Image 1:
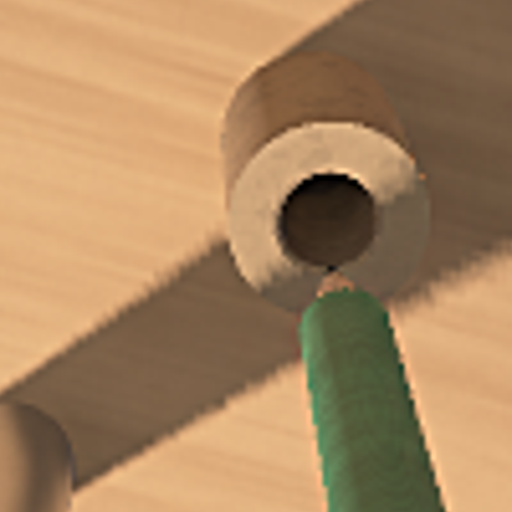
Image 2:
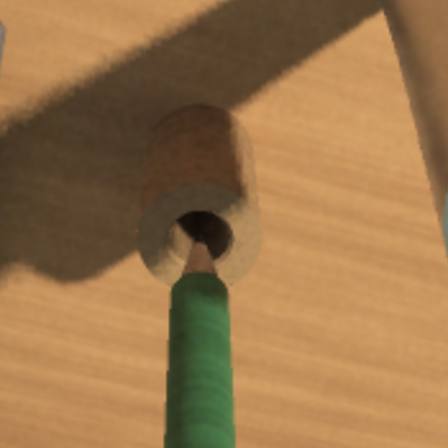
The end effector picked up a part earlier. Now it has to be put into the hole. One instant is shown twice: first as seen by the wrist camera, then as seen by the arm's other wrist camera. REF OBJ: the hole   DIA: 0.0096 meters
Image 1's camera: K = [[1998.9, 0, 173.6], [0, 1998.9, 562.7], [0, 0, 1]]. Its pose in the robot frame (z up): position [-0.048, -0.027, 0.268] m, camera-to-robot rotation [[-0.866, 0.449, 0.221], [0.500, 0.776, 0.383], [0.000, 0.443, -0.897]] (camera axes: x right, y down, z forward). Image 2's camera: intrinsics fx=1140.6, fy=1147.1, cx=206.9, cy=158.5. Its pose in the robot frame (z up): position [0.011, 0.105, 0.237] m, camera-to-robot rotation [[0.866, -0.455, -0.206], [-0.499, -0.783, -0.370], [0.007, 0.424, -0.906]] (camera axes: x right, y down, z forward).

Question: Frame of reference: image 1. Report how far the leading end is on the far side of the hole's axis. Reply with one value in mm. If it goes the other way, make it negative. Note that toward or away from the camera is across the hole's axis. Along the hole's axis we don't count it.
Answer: 3
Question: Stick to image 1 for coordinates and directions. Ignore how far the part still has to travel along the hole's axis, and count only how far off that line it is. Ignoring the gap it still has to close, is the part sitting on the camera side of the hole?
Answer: No
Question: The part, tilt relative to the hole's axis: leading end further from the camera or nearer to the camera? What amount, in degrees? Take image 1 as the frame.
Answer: 0°
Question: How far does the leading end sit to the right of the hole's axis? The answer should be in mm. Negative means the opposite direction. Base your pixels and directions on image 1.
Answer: -1
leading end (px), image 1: [331, 270]
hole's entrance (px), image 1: [329, 222]
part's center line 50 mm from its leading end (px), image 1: [379, 482]
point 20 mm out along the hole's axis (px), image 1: [344, 288]
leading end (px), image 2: [199, 235]
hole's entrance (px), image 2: [199, 239]
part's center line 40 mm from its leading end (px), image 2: [199, 397]
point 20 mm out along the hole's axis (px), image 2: [199, 309]
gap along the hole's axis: 5 mm
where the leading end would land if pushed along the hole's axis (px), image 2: [199, 220]
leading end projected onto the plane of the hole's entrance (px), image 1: [328, 255]
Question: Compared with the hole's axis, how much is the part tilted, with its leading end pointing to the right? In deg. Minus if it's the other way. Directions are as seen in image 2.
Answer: 0
